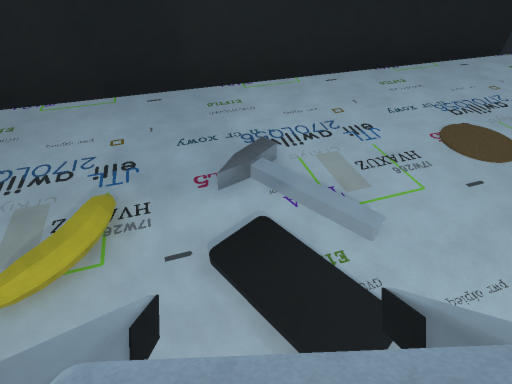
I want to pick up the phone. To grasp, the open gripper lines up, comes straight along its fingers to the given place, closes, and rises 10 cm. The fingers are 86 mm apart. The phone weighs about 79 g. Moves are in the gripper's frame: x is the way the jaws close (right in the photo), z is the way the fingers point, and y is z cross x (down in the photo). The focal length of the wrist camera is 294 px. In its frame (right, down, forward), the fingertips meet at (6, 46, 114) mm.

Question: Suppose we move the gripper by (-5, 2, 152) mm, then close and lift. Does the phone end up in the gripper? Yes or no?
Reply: No
